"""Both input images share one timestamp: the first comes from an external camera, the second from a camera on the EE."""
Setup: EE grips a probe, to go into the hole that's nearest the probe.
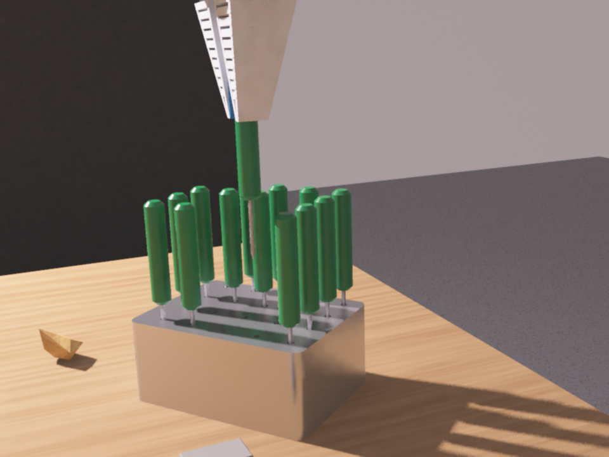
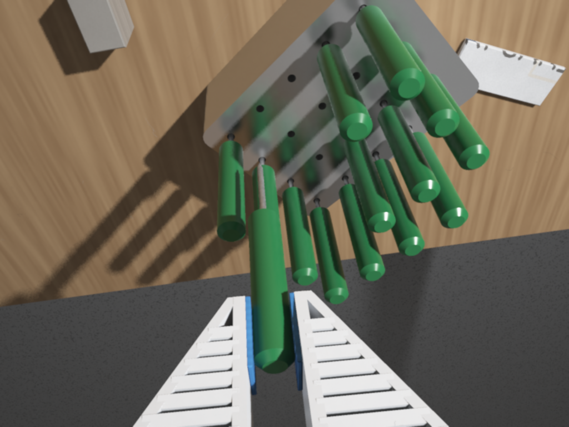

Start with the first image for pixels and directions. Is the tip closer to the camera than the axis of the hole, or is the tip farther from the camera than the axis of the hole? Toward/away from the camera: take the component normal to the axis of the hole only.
closer

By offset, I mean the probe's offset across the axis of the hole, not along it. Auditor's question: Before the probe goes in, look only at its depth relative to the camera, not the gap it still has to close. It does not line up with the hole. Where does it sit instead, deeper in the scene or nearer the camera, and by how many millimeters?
Nearer the camera, 2.1 mm

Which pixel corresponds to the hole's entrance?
(256, 336)

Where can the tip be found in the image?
(253, 259)

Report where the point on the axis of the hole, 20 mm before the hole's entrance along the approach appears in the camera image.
(254, 297)

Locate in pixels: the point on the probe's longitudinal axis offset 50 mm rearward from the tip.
(248, 153)

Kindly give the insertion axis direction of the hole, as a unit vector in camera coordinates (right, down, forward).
[0.03, 0.97, 0.24]

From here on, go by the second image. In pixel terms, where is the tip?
(259, 163)

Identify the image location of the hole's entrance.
(260, 108)

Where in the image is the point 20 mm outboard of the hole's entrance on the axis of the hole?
(262, 134)

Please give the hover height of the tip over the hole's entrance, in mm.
39.2 mm

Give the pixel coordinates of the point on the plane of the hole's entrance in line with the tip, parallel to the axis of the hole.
(255, 109)

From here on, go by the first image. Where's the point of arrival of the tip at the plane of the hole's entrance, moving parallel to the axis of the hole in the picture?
(257, 338)

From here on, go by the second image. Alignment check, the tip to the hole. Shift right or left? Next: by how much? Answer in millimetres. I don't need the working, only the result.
right, 2.1 mm
